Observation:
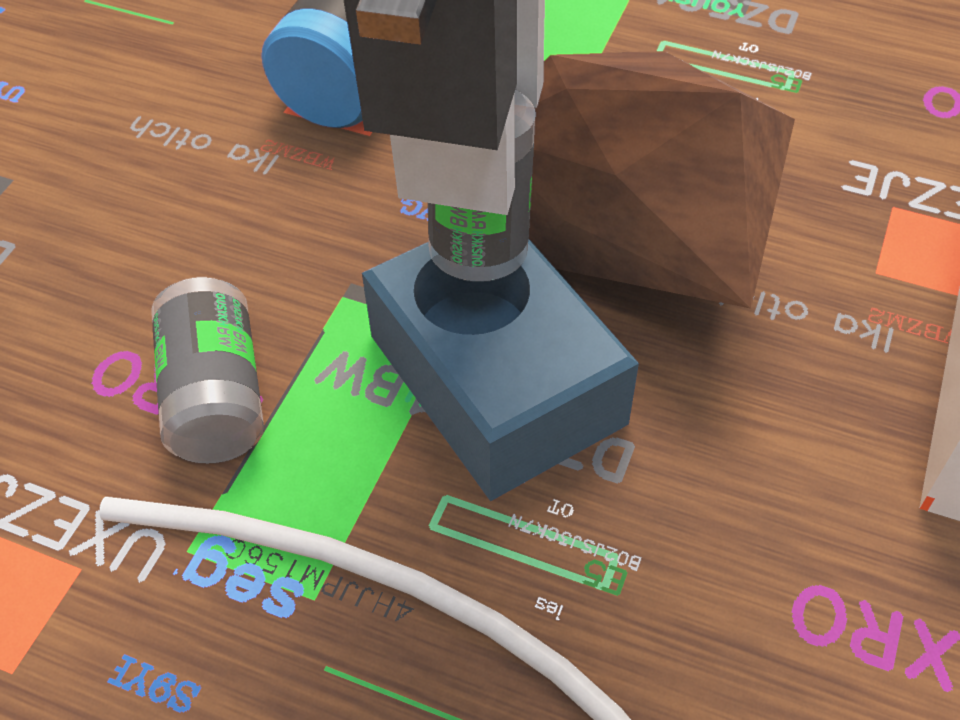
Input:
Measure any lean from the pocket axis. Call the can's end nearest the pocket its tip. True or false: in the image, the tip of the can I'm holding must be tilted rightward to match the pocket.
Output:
True
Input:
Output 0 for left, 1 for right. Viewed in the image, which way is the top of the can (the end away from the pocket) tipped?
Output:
1
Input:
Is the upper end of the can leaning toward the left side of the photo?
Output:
No
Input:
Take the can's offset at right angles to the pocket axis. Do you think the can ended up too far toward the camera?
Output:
No
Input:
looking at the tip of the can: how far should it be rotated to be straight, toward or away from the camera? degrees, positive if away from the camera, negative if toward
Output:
+7°
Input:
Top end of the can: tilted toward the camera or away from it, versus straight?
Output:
Away
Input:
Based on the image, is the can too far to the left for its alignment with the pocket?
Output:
No
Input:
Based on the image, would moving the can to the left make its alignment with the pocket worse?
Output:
No
